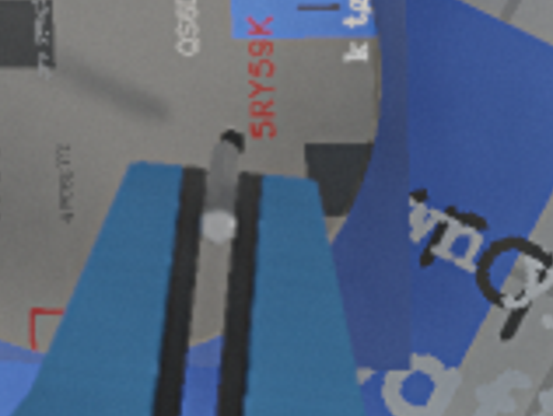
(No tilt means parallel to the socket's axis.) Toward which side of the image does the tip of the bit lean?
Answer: Left
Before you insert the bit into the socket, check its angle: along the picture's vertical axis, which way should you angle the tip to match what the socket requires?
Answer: Up
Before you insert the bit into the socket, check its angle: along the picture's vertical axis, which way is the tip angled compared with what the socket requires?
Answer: Down
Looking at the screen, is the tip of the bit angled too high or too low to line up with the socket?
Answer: Too low
